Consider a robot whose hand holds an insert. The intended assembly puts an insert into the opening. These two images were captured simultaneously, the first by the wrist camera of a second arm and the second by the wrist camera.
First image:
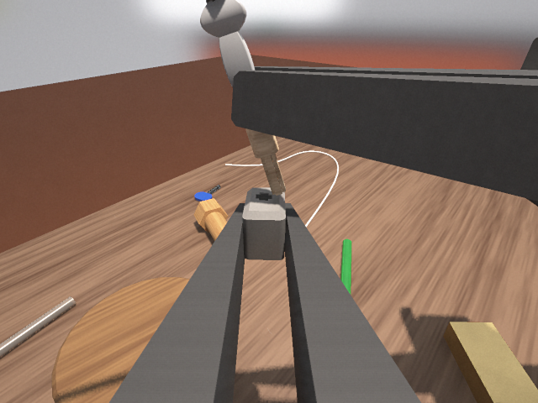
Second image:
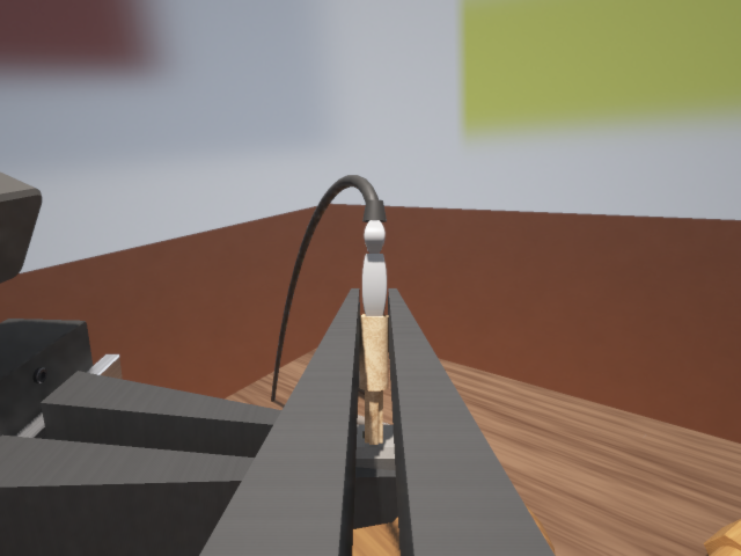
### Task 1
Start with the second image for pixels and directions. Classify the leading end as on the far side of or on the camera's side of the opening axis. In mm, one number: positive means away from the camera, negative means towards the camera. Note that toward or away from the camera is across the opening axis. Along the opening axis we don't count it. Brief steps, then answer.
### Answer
The second image: leading end at [373, 441], opening at [372, 434]
The first image: leading end at [279, 191], opening at [264, 196]
Let g be the gap along the axis, d the offset away from the second image's camera, and s the offset to the right in the second image
s ≈ 0.3 mm
In the second image it looks -1.9 mm out along the axis: 0.8 g + 0.6 d = -1.9
In the first image it looks 5.7 mm across the axis (right is positive): -1.0 d + 0.04 s = 5.7
Solving: g = 1.9 mm, d = -5.7 mm
Answer: -5.7
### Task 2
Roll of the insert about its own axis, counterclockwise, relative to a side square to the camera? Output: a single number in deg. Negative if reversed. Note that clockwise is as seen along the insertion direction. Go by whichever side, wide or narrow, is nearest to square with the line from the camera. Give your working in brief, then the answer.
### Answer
Across its leading end, its midline runs from [364, 441] to [382, 441]
Square to the camera, that would run from [364, 441] to [382, 441]
So it's rolled about 0°
Answer: 0
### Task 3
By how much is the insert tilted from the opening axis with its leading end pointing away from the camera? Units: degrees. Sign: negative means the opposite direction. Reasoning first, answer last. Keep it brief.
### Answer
If it were straight, the insert would be seen about 52° from end-on
It's seen about 69° from end-on
Its rear end leans 69 - 52 = 17° away from the camera, so its leading end points towards the camera
Answer: -17
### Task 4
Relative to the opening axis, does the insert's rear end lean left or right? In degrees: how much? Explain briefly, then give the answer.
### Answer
Leading end at [373, 441]
50 mm back along its center line: [374, 271]
If it were straight, that would be at [372, 279]
The difference has a component of 1.9 px right
At about 3.61 px/mm, that's 1.9 / 3.61 = 0.5 mm
Its rear end leans asin(0.5 / 50) = 1° that way, so its leading end points left
Answer: 1° right
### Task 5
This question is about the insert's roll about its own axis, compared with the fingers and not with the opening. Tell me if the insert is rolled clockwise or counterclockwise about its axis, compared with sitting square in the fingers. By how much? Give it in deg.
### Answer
0°
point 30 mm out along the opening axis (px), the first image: [263, 116]
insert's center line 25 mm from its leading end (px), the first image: [259, 128]
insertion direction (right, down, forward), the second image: [0.01, 0.96, 0.29]
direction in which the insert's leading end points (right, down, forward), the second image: [0.00, 1.00, 0.00]
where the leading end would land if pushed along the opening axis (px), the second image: [373, 446]
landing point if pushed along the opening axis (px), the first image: [279, 196]
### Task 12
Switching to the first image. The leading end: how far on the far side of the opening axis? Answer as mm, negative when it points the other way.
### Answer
0.2
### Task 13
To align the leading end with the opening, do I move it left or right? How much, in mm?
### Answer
5.7 mm left
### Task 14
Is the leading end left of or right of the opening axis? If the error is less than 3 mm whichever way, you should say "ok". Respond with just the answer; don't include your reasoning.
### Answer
right
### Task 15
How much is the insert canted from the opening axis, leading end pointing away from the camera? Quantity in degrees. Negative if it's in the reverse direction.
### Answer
-1
